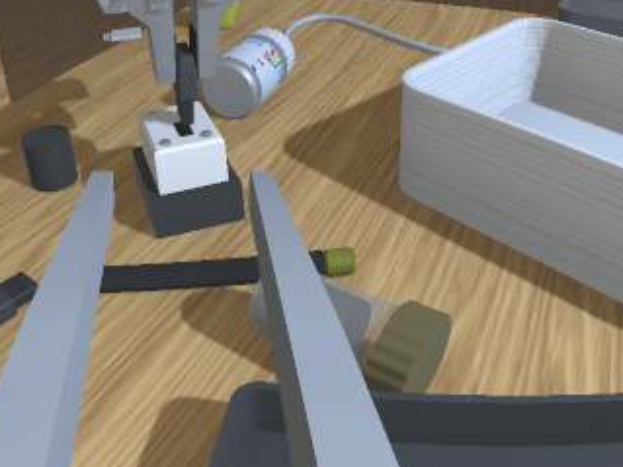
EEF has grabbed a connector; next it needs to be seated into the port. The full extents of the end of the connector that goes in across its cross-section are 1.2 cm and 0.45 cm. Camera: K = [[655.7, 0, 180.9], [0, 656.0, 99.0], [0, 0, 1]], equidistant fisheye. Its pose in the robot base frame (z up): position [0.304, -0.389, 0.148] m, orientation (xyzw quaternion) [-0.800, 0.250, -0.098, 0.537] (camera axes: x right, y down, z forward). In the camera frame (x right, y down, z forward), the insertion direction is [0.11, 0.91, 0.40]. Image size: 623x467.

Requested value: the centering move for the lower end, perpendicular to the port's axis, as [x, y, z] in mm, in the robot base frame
[-3.9, -4.7, 0.0]
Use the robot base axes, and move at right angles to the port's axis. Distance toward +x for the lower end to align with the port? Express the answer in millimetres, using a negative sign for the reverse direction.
-4
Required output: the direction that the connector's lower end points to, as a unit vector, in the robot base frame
[0.01, 0.16, -0.99]
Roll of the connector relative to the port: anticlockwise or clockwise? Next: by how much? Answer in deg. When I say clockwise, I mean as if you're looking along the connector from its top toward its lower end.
Hard to tell from this view: somewhere between 27 degrees clockwise and 3 degrees anticlockwise. I'd look again from closer, or from another side.
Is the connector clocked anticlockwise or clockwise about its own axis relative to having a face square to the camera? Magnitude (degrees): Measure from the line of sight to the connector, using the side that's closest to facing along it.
Hard to tell from this view: somewhere between 10 degrees clockwise and 21 degrees anticlockwise. I'd look again from closer, or from another side.
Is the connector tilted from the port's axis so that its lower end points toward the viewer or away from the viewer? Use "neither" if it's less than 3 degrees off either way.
away
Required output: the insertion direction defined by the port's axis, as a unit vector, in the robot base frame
[0.00, 0.00, -1.00]
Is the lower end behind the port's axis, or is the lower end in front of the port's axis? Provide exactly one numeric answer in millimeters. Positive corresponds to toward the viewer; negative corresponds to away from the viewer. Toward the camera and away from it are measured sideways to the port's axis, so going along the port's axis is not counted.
-6
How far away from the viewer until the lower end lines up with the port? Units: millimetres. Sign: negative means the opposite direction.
-6
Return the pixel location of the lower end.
x=185, y=117
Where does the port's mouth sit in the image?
x=183, y=128
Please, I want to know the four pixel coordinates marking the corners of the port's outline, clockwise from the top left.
x=173, y=123, x=186, y=120, x=193, y=134, x=180, y=136
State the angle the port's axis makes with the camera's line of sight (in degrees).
64 degrees
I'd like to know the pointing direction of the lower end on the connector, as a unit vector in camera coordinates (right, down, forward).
[0.04, 0.85, 0.53]
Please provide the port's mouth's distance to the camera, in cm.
25.5 cm
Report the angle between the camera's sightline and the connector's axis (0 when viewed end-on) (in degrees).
56 degrees
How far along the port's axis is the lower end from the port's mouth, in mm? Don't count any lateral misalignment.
2 mm
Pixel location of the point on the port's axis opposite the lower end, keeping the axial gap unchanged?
x=182, y=124
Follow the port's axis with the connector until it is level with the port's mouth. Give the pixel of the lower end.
x=185, y=121
